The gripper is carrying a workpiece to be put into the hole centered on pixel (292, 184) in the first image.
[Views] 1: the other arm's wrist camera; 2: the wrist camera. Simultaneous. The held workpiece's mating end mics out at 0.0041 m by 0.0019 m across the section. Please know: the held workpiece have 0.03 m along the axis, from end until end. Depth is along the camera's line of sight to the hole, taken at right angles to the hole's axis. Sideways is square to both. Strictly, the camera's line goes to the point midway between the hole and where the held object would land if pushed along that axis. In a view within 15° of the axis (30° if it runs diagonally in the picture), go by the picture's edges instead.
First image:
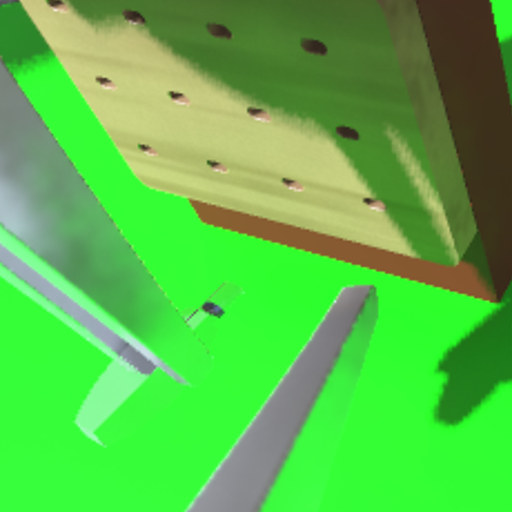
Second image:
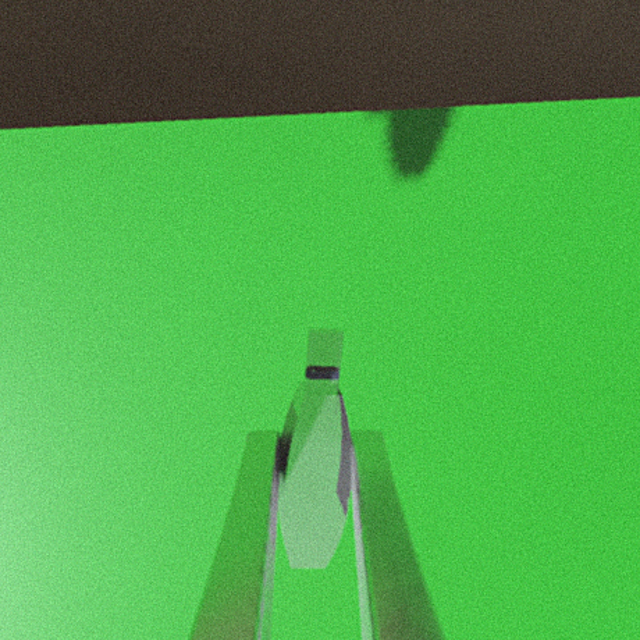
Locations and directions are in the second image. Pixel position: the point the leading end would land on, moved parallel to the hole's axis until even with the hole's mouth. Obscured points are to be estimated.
(325, 59)
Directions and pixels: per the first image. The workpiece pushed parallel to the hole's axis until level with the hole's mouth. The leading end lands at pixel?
(329, 165)
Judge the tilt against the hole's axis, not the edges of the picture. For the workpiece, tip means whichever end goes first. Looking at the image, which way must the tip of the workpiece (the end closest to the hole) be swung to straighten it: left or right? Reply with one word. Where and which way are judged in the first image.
left
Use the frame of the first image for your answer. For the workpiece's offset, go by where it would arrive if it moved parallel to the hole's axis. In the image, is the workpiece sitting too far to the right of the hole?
Yes
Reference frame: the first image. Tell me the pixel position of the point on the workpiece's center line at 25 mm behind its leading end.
(116, 408)
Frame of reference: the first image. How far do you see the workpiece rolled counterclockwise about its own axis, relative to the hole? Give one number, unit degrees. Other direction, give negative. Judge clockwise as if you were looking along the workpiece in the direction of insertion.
3.7
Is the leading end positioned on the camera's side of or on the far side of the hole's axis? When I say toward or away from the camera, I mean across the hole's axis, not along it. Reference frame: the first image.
camera's side
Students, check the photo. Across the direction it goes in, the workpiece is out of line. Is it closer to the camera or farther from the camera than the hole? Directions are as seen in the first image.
Closer
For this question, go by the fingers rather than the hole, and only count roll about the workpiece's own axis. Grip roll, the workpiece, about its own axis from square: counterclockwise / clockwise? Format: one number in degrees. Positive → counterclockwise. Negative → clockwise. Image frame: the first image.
-9.2
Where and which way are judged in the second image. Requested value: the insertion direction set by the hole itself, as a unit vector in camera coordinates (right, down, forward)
[-0.03, -0.92, -0.38]
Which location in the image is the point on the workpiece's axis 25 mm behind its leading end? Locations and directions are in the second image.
(308, 525)
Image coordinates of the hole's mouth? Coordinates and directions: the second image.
(200, 59)
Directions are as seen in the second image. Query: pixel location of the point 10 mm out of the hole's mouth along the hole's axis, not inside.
(205, 154)
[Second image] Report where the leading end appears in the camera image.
(326, 330)
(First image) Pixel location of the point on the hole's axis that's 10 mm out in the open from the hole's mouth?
(263, 221)
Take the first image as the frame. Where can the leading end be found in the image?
(235, 286)
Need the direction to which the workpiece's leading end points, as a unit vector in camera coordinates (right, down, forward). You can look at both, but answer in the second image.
[0.07, -0.95, -0.32]
